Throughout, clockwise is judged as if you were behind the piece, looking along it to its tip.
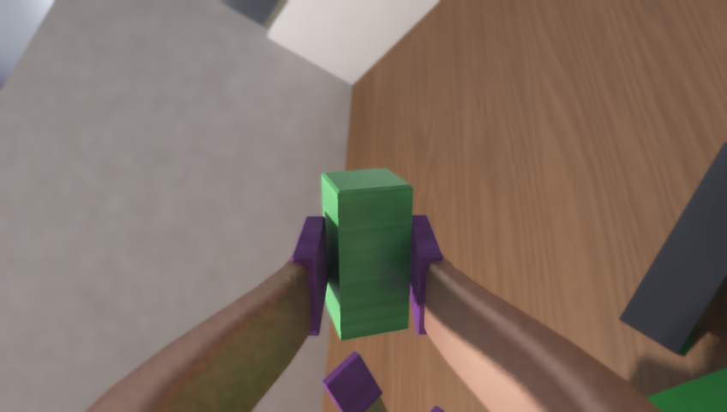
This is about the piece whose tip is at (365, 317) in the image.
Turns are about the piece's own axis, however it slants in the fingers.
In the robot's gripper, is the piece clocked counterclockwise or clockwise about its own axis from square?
counterclockwise
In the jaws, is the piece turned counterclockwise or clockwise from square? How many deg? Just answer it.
counterclockwise, 16°
